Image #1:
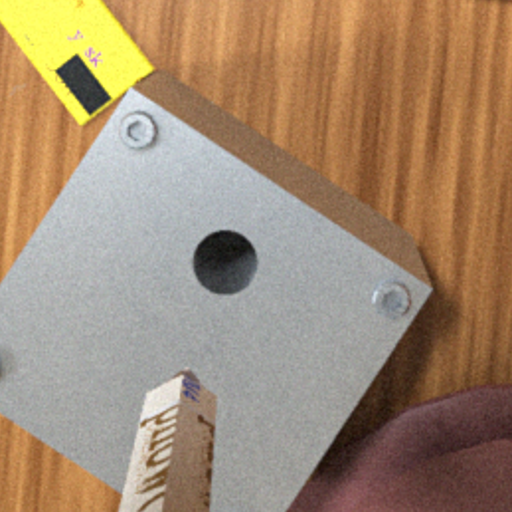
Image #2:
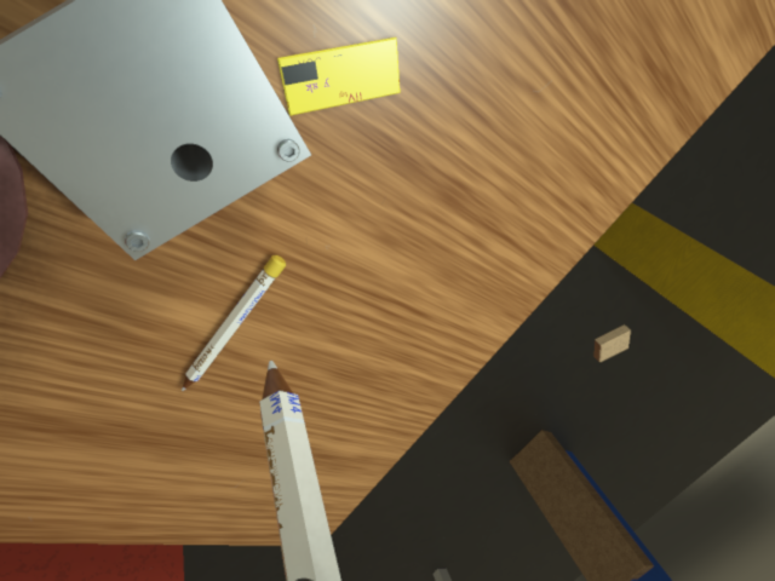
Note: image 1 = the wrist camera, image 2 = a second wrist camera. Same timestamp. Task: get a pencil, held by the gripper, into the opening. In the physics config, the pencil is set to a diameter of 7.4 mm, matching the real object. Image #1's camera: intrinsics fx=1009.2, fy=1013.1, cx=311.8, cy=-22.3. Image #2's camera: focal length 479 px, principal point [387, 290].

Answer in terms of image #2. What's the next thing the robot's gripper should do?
Swing the pencil's tail end 2.2° right and 3.2° toward the camera, pivoting on its leading end. Move the pencil 8 mm left and 9 mm toward the camera. Then push it straight in.
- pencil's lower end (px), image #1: [187, 371]
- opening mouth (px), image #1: [225, 262]
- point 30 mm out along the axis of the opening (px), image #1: [208, 317]
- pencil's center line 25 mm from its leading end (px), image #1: [168, 498]
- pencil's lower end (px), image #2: [270, 362]
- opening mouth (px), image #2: [192, 162]
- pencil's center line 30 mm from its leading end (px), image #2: [300, 513]
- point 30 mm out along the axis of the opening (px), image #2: [198, 206]
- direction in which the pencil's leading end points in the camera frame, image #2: [-0.32, -0.62, 0.72]
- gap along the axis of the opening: 82 mm
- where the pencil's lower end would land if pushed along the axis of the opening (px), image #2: [226, 186]
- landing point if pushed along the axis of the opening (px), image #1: [243, 198]
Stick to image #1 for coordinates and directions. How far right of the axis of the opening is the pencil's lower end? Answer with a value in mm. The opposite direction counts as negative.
3
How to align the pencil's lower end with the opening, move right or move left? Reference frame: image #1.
left
